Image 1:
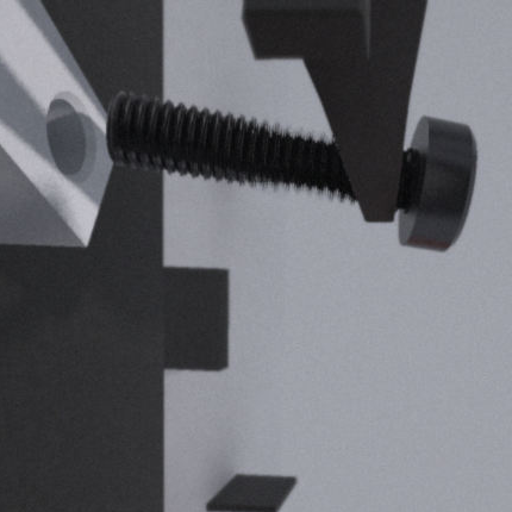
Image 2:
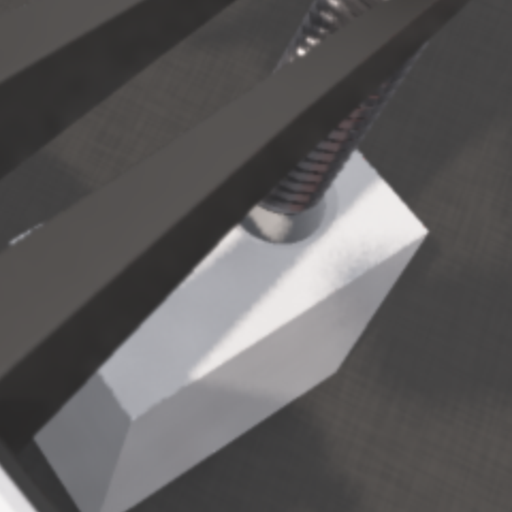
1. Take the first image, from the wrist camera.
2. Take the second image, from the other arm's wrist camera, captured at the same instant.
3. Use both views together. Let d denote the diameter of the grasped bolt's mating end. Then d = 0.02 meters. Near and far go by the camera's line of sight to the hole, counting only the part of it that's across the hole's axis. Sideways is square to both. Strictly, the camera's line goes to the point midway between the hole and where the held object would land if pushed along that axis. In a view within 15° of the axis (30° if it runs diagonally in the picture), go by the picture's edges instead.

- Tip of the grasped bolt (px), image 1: [116, 127]
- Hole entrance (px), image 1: [73, 138]
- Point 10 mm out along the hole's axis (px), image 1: [108, 139]
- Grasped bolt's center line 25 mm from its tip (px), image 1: [211, 145]
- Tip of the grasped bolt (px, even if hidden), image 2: [274, 174]
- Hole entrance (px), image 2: [278, 194]
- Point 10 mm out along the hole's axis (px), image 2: [288, 170]
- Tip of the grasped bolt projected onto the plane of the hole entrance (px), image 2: [259, 209]
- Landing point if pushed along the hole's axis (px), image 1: [62, 125]
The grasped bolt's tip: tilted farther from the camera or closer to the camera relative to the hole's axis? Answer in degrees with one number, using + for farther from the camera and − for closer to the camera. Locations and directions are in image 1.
-11
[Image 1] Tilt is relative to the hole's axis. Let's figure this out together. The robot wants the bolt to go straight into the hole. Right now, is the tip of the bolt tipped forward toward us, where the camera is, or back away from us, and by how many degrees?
Forward toward us, 11 degrees.
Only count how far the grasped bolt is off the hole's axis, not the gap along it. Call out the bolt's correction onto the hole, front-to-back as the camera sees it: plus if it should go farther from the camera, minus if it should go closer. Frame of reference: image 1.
+4 mm
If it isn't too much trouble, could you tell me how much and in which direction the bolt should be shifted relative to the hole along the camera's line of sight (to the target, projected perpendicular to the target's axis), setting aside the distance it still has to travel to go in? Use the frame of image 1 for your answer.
4 mm away from the camera
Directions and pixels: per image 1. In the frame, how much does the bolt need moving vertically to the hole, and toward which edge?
3 mm, toward the bottom edge
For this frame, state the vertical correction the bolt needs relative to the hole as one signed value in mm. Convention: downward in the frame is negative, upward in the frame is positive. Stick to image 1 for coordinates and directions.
-3 mm
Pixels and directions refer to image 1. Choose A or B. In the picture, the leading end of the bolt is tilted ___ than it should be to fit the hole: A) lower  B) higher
B
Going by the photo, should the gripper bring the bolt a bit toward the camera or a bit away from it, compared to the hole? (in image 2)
A bit away from the camera, 5 mm.
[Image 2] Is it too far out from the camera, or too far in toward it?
Too far in toward the camera, 5 mm.
